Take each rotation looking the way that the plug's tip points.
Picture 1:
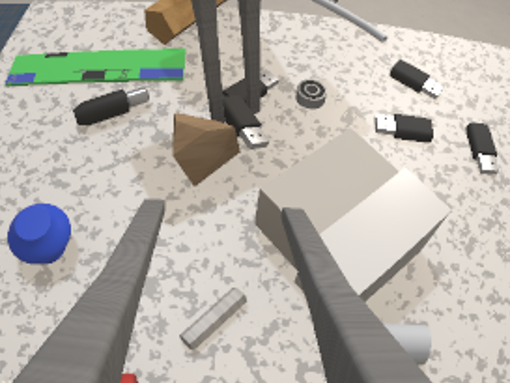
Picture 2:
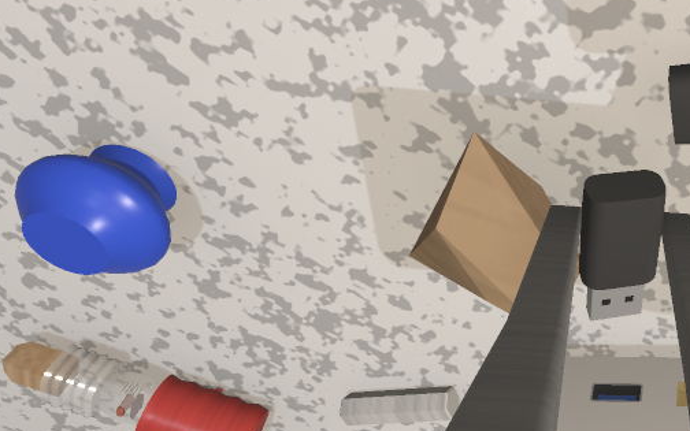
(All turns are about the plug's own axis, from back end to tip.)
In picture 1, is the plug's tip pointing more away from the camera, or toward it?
toward

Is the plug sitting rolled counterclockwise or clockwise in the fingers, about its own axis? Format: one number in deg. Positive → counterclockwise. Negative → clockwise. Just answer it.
15
